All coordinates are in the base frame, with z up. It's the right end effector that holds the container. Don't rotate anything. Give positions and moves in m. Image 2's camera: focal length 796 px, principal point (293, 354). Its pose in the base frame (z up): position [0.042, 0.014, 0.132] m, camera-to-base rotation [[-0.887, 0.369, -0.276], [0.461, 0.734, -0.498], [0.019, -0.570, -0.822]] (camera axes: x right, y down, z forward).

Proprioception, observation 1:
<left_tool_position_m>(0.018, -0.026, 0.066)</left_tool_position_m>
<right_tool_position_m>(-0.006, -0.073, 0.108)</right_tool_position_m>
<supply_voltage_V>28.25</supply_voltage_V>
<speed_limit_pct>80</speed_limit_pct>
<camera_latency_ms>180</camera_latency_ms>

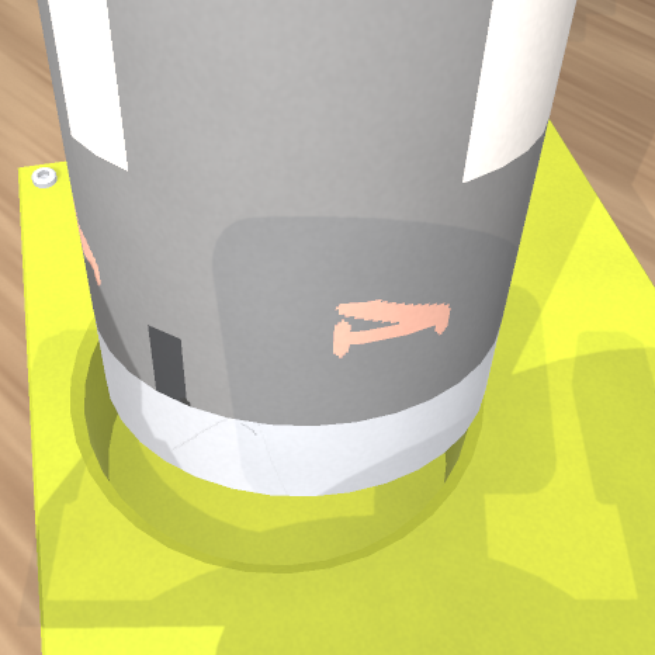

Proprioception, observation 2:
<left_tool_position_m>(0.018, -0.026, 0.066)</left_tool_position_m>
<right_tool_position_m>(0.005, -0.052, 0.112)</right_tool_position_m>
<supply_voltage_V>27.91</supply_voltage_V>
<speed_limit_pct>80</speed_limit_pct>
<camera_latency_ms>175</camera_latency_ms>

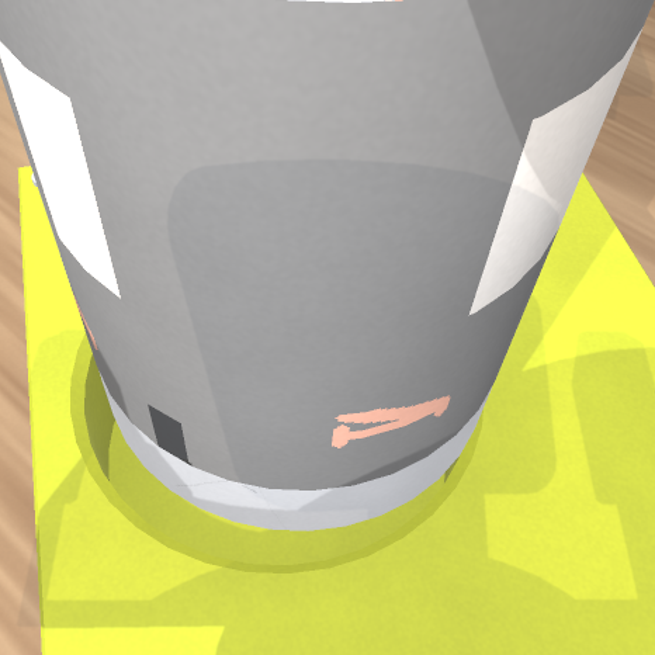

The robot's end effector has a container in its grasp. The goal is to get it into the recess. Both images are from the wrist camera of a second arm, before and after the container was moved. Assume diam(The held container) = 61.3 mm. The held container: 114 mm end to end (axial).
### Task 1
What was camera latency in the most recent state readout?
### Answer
175 ms
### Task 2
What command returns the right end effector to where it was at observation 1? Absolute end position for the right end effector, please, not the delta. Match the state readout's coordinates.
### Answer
(-0.006, -0.073, 0.108)
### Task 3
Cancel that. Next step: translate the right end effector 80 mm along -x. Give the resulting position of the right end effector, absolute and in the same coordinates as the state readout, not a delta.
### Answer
(-0.075, -0.052, 0.112)
